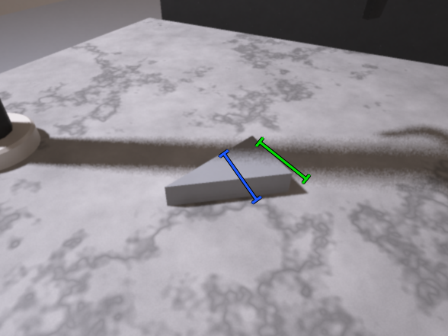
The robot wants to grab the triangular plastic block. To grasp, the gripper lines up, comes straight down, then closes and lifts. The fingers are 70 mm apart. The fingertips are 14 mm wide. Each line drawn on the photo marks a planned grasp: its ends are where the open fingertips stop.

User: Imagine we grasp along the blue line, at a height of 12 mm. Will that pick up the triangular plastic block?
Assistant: Yes
